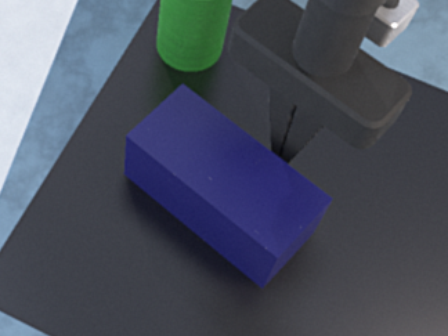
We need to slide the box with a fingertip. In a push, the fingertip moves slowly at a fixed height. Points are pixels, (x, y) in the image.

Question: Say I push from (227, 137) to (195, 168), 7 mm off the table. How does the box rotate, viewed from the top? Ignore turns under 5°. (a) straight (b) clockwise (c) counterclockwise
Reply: c
